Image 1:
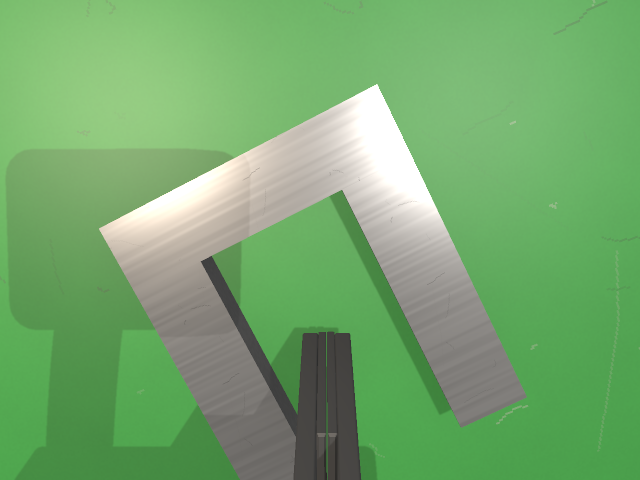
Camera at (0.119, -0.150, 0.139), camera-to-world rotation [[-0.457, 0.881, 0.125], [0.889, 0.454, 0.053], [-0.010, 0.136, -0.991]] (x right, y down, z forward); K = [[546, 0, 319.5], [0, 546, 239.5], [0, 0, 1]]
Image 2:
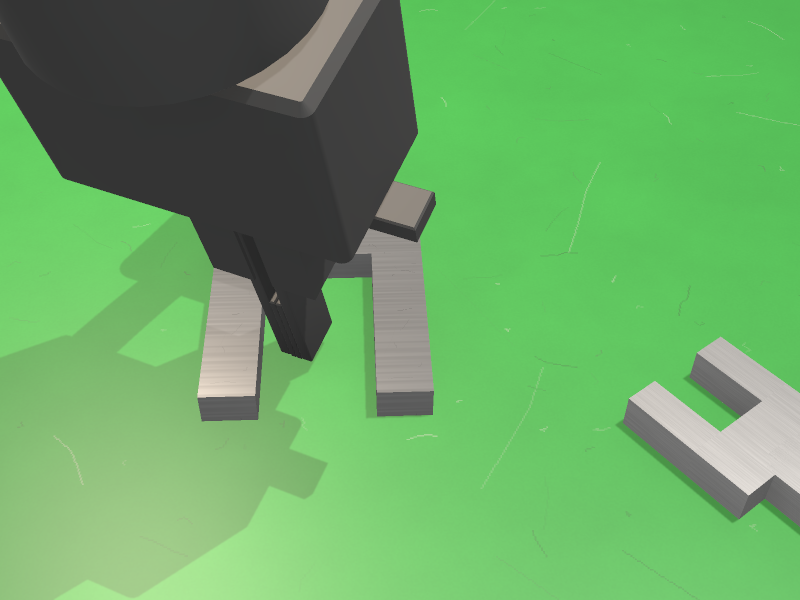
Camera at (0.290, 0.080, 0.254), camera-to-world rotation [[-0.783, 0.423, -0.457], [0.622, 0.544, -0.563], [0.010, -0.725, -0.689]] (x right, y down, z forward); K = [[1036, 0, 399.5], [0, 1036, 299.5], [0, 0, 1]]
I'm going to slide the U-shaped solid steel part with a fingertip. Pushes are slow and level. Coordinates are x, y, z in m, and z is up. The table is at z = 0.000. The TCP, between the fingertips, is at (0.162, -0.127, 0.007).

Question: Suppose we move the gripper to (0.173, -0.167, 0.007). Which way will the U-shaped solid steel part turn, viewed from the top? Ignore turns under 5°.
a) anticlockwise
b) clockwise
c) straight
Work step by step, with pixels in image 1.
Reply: The push goes from (326, 357) to (165, 328).
In image 1, it goes mostly left.
The center of mass is at (306, 287).
The push's line passes below the center of mass.
Pushing left, below the center of mass, turns it clockwise.
Answer: b
